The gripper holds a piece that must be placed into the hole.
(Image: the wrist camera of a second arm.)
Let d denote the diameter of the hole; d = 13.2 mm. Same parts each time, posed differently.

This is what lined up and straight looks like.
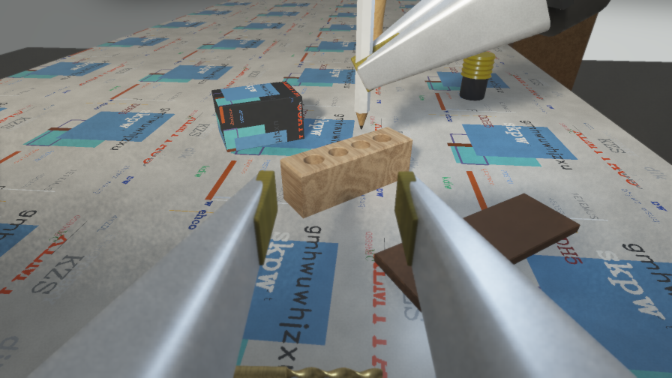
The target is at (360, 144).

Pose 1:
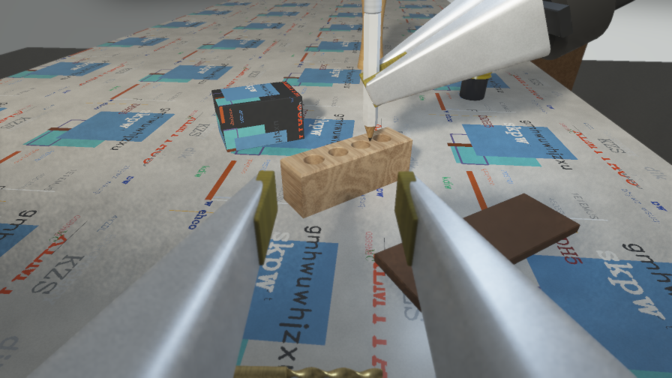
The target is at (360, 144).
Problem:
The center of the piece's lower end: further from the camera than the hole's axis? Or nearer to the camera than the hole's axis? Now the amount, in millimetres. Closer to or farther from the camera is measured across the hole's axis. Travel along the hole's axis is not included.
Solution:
further, 5 mm

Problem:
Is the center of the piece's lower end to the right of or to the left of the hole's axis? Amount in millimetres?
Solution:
right, 6 mm
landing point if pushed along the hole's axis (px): (369, 141)

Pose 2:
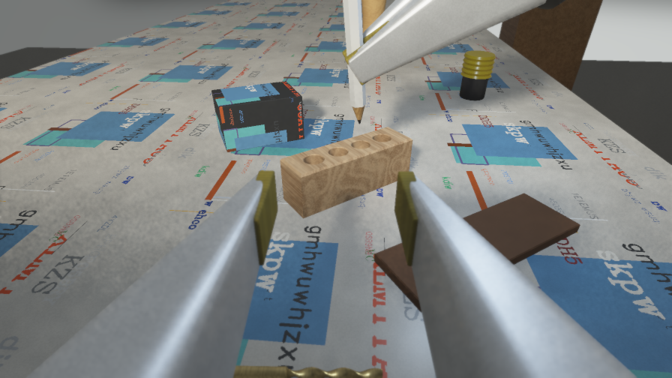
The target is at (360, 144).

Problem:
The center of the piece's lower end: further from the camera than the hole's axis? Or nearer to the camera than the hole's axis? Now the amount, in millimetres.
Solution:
nearer, 4 mm

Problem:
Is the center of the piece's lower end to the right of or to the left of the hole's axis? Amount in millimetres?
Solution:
left, 1 mm
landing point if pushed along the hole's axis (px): (358, 146)

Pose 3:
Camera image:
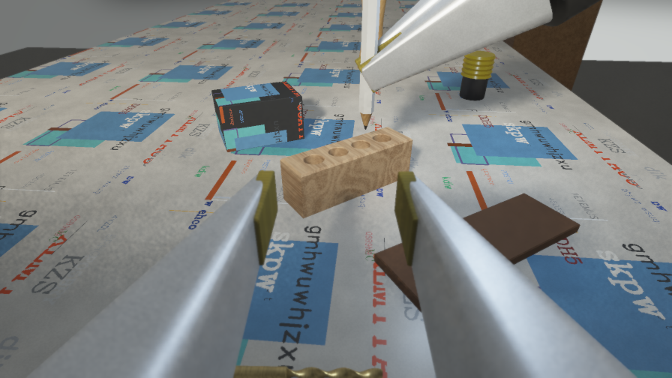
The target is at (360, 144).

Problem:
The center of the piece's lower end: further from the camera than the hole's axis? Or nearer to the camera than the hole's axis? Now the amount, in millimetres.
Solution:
further, 4 mm

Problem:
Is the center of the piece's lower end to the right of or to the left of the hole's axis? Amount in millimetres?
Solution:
right, 3 mm
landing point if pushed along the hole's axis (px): (364, 142)

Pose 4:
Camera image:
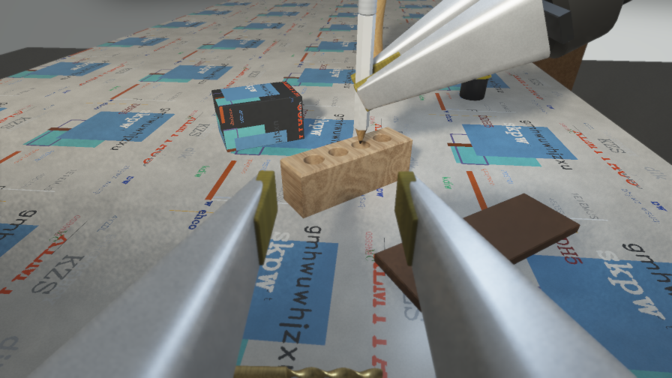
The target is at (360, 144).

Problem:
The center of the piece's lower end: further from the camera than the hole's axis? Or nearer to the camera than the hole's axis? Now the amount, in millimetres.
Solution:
nearer, 2 mm

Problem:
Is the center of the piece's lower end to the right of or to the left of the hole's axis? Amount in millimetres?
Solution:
0 mm
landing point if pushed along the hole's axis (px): (360, 145)
